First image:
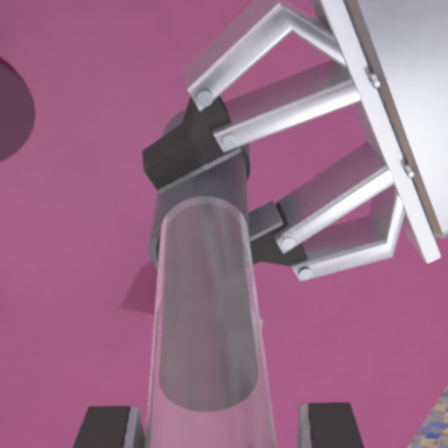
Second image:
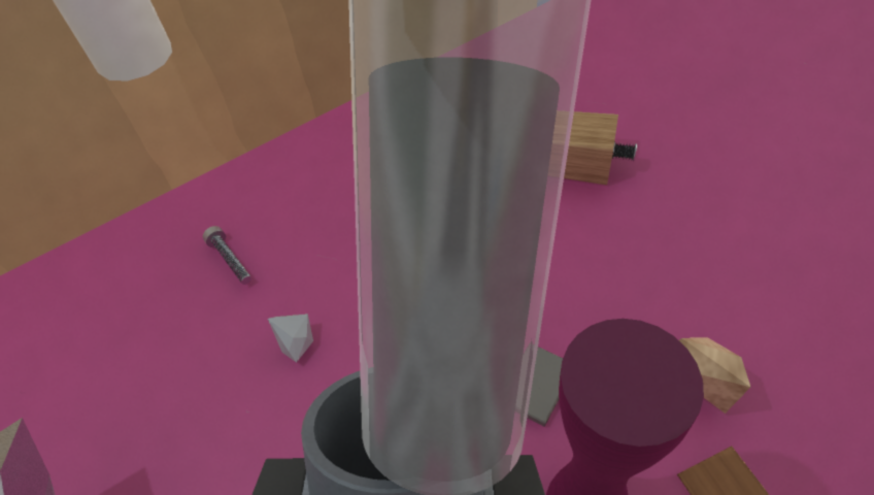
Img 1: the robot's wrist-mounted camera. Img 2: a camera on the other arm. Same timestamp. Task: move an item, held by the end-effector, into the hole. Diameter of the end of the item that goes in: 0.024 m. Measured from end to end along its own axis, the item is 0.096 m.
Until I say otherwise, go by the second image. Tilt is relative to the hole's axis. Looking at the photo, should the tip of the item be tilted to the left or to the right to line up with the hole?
To the right.
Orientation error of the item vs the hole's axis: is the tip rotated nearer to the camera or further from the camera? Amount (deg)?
further, 4 degrees
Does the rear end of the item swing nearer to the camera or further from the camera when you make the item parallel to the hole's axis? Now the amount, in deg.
further, 4 degrees
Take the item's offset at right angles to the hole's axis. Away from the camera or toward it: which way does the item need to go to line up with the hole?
away
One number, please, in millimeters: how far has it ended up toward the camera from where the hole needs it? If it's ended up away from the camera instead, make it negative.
+5.9 mm
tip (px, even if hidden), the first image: (204, 231)
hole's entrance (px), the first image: (199, 251)
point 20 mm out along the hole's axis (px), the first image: (197, 301)
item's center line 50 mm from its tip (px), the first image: (208, 367)
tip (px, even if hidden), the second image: (442, 433)
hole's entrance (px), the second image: (394, 418)
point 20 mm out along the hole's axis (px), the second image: (388, 311)
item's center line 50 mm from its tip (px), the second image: (462, 108)
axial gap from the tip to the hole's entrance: 2.0 mm
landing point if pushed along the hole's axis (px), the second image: (442, 443)
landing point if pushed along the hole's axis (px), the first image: (204, 226)
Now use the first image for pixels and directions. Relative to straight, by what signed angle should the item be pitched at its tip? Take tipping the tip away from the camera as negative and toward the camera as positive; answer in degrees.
+5°
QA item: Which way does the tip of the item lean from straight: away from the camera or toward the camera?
The tip leans 5° away from the camera.
